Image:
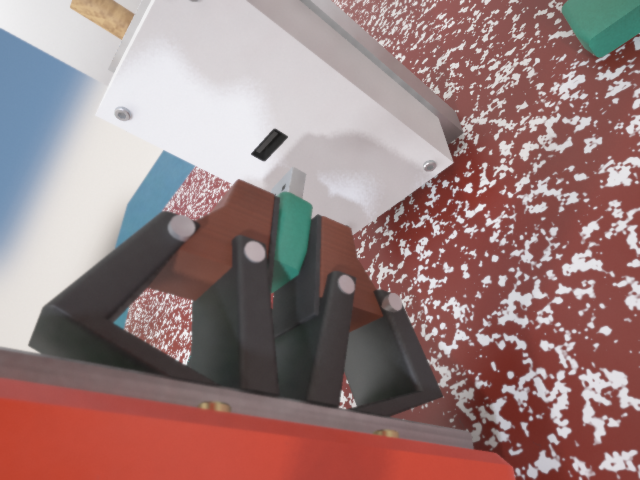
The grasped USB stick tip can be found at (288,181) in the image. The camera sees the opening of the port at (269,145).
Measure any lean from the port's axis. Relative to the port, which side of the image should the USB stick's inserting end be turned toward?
Left
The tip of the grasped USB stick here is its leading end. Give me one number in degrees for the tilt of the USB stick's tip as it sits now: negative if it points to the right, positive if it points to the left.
-7.8°
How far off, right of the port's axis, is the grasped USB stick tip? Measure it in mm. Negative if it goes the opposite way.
5.9
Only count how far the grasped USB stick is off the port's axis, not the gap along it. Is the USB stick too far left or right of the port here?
right
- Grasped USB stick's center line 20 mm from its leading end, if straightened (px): (288,236)
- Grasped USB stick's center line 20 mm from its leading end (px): (277,237)
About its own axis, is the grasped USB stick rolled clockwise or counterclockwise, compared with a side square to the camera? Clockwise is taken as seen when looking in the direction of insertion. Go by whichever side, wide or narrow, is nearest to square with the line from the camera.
Clockwise
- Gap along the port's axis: 13.8 mm
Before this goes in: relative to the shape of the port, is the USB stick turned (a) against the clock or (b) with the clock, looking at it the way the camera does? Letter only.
a
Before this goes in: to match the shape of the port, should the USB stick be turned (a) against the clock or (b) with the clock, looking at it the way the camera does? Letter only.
b
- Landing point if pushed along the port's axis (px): (288,149)
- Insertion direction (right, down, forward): [-0.05, -0.79, 0.61]
